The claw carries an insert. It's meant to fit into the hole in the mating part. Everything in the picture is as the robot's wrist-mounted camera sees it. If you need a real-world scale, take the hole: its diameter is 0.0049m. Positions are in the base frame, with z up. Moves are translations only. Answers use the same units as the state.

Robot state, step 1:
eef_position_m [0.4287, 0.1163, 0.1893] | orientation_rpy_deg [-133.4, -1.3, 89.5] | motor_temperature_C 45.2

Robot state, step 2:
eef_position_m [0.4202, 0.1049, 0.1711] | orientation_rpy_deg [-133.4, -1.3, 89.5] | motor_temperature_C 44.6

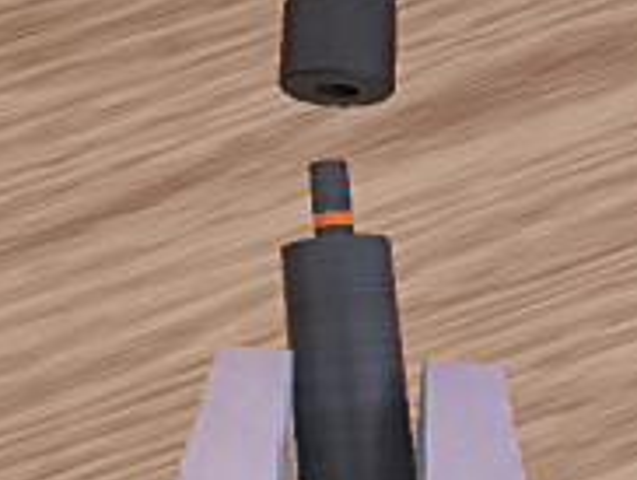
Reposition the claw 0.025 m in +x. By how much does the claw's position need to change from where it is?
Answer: [0.0250, 0.0000, 0.0000]
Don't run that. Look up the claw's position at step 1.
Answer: [0.4287, 0.1163, 0.1893]
